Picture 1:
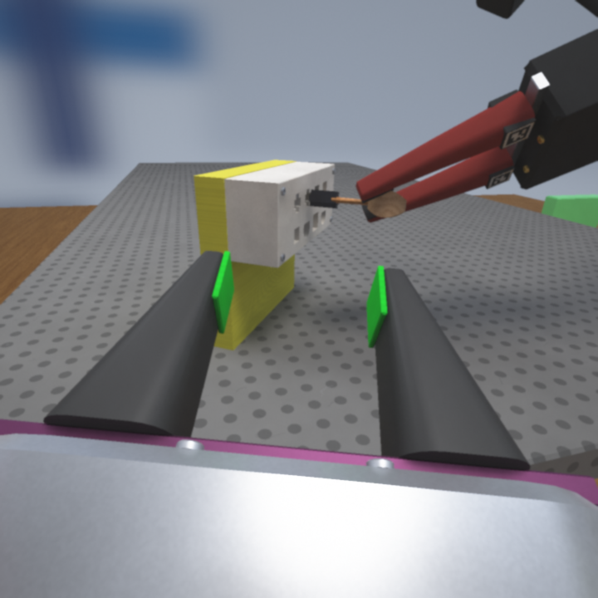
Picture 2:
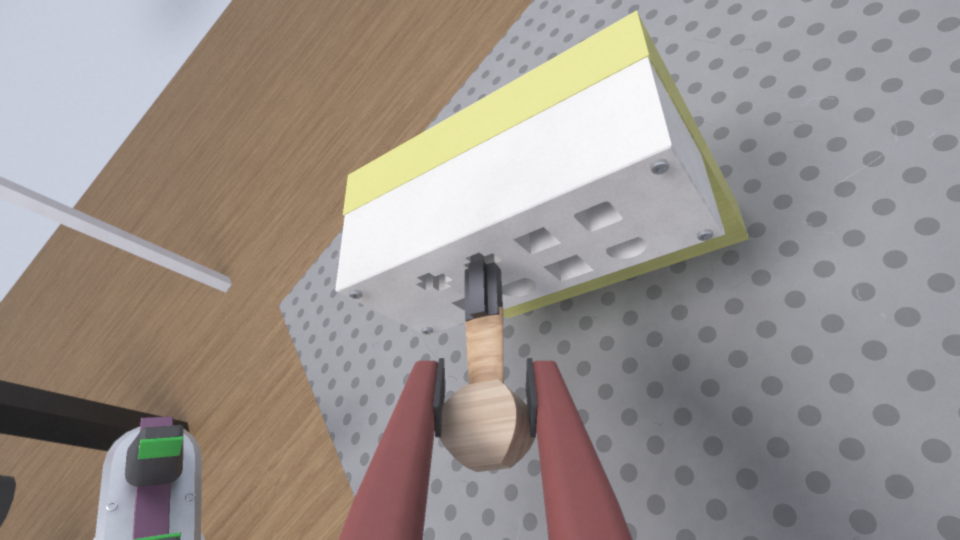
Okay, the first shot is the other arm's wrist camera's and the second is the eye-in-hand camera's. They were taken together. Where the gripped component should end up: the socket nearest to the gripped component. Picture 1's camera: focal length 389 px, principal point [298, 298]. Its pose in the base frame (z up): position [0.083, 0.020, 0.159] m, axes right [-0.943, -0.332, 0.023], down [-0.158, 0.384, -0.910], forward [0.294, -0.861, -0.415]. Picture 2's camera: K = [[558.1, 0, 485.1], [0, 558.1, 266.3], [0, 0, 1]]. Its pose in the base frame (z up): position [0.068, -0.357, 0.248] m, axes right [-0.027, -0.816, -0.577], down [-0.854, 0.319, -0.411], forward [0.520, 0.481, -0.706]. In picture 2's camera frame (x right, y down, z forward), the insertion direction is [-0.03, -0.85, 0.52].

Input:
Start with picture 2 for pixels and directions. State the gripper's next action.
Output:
Twist the gripped component 12 deg counterclockwise, as seen from its back end. Then slide it straight in.
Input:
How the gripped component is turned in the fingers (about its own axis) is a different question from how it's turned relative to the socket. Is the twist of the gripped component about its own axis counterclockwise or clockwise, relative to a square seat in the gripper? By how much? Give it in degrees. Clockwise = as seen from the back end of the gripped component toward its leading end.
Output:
23 deg counterclockwise
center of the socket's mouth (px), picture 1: [307, 197]
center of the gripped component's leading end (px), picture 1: [311, 197]
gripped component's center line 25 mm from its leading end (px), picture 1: [344, 200]
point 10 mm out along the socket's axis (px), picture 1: [320, 199]
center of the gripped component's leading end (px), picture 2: [482, 268]
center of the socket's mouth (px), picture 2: [482, 262]
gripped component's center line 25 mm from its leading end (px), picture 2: [484, 333]
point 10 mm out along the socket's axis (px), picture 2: [483, 287]
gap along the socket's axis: 2.7 mm
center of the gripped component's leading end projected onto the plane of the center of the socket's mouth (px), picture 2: [482, 262]
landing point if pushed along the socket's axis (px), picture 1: [307, 197]
